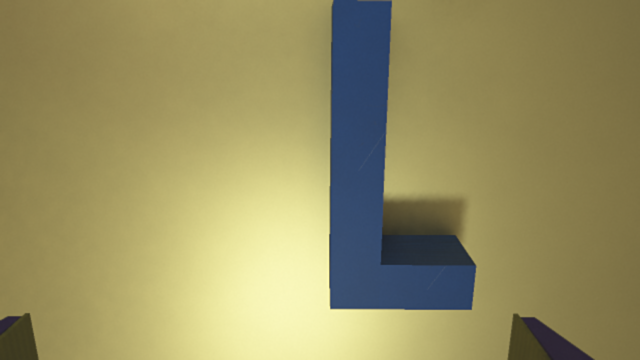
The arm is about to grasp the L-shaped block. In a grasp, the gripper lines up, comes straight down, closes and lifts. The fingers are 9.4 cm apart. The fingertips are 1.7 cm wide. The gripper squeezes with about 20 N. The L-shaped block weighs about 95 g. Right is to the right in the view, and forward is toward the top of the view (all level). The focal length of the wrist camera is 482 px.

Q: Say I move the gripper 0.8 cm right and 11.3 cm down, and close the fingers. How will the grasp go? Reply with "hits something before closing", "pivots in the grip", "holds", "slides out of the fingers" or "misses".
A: holds

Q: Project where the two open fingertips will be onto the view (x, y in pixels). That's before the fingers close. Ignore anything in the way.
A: (207, 186) and (428, 186)

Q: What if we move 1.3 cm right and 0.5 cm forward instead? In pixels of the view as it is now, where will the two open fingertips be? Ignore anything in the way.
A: (98, 329) and (576, 329)

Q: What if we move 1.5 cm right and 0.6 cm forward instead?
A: (110, 324) and (589, 325)

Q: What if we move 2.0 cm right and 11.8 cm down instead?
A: (237, 182) and (453, 182)

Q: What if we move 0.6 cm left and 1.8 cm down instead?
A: (54, 302) and (452, 302)

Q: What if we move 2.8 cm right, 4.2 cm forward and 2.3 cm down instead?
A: (191, 121) and (616, 121)
